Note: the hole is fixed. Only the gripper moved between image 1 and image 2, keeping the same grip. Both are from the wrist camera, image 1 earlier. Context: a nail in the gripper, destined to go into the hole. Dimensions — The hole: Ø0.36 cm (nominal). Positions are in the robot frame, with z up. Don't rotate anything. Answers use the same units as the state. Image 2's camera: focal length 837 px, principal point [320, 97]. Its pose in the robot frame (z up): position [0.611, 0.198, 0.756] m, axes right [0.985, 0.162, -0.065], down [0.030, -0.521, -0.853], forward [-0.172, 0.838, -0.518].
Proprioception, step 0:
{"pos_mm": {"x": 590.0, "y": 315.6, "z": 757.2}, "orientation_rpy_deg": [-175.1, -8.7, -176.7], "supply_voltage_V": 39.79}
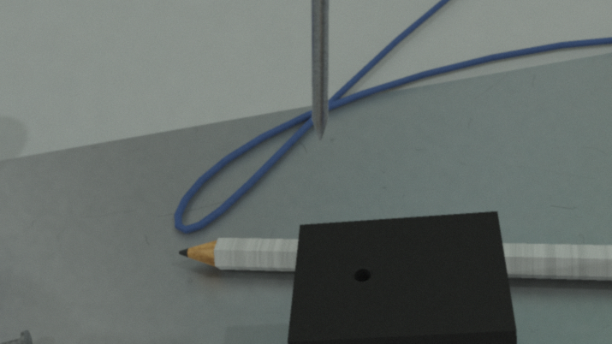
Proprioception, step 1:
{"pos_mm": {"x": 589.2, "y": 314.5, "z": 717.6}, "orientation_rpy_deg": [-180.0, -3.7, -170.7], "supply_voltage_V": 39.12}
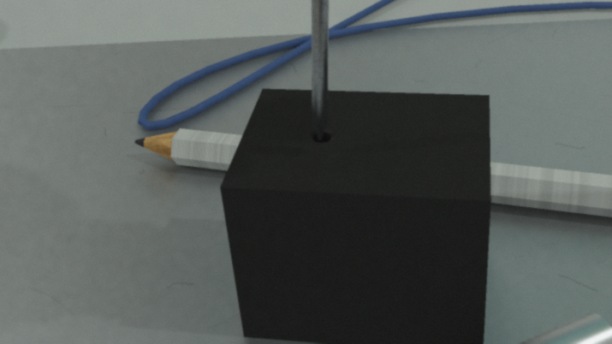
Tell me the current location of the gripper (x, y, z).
{"x": 589.2, "y": 314.5, "z": 717.6}
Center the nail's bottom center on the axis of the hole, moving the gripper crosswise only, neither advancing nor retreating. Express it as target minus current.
{"x": -0.8, "y": 5.4, "z": 0.0}
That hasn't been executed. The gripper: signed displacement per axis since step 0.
{"x": -0.8, "y": -1.1, "z": -39.6}
